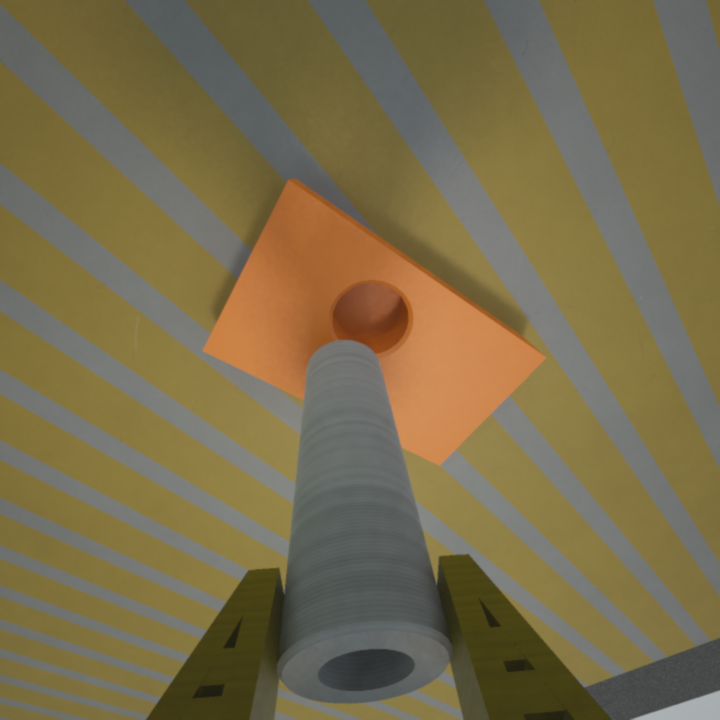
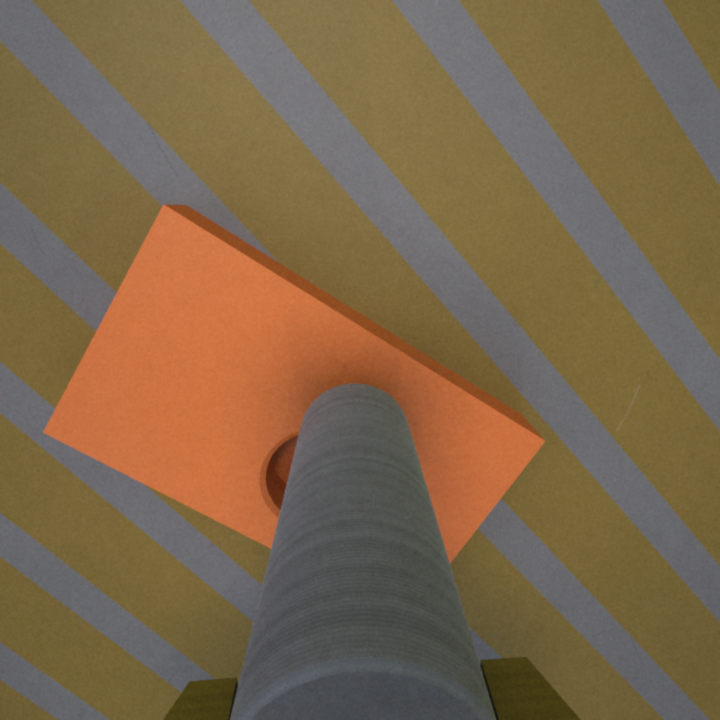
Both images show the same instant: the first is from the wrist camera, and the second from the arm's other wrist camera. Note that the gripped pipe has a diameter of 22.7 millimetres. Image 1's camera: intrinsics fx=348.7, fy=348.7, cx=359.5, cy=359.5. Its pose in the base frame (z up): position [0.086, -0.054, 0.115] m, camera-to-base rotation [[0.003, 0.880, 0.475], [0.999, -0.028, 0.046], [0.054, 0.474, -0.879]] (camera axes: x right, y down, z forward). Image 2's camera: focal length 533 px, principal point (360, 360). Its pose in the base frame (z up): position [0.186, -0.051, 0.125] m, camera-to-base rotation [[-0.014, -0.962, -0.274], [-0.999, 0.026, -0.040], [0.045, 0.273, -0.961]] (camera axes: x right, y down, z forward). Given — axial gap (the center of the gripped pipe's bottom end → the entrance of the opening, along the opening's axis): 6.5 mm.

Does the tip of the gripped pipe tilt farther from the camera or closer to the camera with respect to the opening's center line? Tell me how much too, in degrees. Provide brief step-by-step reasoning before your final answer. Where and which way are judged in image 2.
Tip at (354, 435)
50 mm back along its center line: (359, 598)
If it were straight, that would be at (370, 609)
The difference has a component of 10.3 px closer to the camera
At about 7.13 px/mm, that's 10.3 / 7.13 = 1.4 mm
Its rear end leans asin(1.4 / 50) = 2° that way, so its tip points farther from the camera
=> farther, 2 degrees

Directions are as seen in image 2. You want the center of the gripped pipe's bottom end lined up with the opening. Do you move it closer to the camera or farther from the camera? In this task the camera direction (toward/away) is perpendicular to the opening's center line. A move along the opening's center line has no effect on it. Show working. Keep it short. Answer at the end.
Image 2: tip at (354, 435), opening at (317, 481)
Image 1: tip at (344, 373), opening at (370, 322)
Let g be the gap along the axis, d the offset away from image 2's camera, and s the offset to the right in image 2
s ≈ 8.2 mm
In image 2 it looks -9.7 mm out along the axis: 0.48 g + 0.88 d - 0.06 s = -9.7
In image 1 it looks 13.4 mm out along the axis: 0.39 g - 0.9 d - 0.21 s = 13.4
Solving: g = 6.5 mm, d = -14.0 mm
=> farther

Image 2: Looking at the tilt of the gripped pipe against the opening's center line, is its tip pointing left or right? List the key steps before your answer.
Tip at (354, 435)
50 mm back along its center line: (359, 598)
If it were straight, that would be at (370, 609)
The difference has a component of 11.2 px left
At about 8.5 px/mm, that's 11.2 / 8.5 = 1.3 mm
Its rear end leans asin(1.3 / 50) = 1° that way, so its tip points right
=> right
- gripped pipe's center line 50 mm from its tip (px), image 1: (355, 520)
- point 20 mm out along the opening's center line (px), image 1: (377, 352)
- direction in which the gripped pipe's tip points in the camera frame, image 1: [-0.08, -0.50, 0.86]
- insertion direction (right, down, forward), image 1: [-0.05, -0.47, 0.88]
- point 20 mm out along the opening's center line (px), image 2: (313, 533)
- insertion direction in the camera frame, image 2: [-0.05, -0.27, 0.96]
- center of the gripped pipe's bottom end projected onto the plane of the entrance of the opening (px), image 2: (353, 423)
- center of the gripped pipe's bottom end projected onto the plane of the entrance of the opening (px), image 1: (343, 363)

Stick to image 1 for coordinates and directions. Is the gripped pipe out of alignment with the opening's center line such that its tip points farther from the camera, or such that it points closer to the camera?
closer
